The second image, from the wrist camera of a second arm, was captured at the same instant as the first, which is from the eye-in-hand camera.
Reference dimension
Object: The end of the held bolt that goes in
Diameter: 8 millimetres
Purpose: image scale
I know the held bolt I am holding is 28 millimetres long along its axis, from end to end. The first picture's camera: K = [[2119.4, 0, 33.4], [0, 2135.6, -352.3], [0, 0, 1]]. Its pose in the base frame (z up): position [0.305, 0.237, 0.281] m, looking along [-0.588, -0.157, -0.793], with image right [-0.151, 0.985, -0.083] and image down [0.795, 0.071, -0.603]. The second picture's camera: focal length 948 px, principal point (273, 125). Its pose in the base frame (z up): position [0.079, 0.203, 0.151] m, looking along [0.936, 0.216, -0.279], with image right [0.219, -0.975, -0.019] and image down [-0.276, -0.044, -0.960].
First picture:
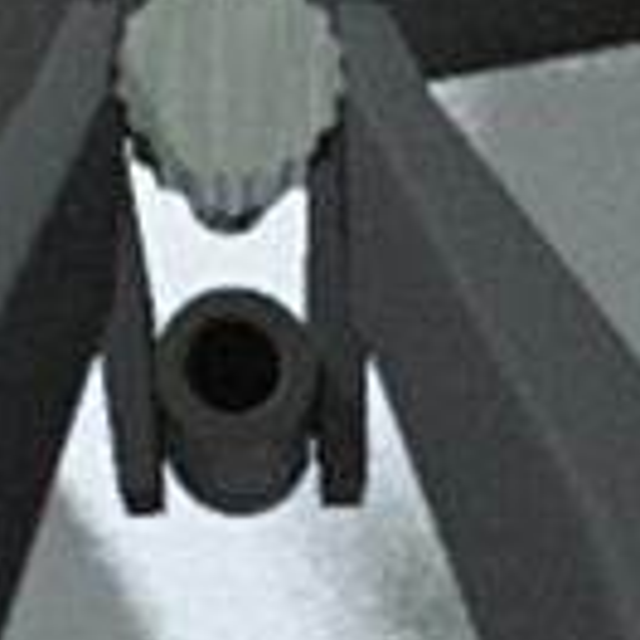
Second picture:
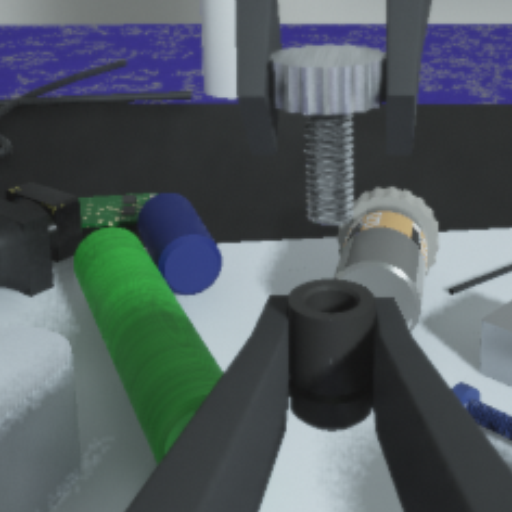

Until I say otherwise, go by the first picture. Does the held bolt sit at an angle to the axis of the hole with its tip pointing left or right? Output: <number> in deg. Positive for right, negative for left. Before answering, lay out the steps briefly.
Tip at (227, 198)
20 mm back along its center line: (229, 108)
If it were straight, that would be at (224, 99)
The difference has a component of 4.7 px right
At about 11.67 px/mm, that's 4.7 / 11.67 = 0.4 mm
Its tail end leans asin(0.4 / 20) = 1° that way, so its tip points left
=> -1
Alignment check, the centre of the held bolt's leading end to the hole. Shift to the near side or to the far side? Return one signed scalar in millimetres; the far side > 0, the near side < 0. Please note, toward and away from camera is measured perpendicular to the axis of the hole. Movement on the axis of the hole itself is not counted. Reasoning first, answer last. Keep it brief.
The first picture: tip at (227, 198), hole at (234, 364)
The second picture: tip at (330, 217), hole at (331, 298)
Let g be the gap along the axis, d the offset away from the first picture's camera, and s the offset to the right in the first picture
s ≈ -0.1 mm
In the first picture it looks 14.6 mm out along the axis: 0.34 g + 0.94 d = 14.6
In the second picture it looks 13.4 mm out along the axis: 0.88 g - 0.47 d + 0.01 s = 13.4
Solving: g = 19.7 mm, d = 8.4 mm
=> -8.4
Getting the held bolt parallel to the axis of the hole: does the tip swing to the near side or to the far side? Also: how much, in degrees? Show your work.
Tip at (227, 198)
20 mm back along its center line: (229, 108)
If it were straight, that would be at (224, 99)
The difference has a component of 8.4 px to the near side
At about 10.73 px/mm, that's 8.4 / 10.73 = 0.8 mm
Its tail end leans asin(0.8 / 20) = 2° that way, so its tip points to the far side
=> Near side, 2°
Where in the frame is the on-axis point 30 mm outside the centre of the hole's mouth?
(230, 239)
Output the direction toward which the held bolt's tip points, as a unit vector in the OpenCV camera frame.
[0.07, 0.59, 0.80]
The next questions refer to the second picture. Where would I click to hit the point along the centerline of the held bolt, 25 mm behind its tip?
(327, 72)
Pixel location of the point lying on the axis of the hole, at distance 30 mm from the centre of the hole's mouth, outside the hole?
(331, 143)
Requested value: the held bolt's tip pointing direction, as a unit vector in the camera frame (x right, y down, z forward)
[0.03, 0.96, 0.26]
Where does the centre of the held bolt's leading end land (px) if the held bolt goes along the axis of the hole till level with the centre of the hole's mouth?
(330, 321)
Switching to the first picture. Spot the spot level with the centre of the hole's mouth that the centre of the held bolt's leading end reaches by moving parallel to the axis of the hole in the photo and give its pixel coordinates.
(230, 280)
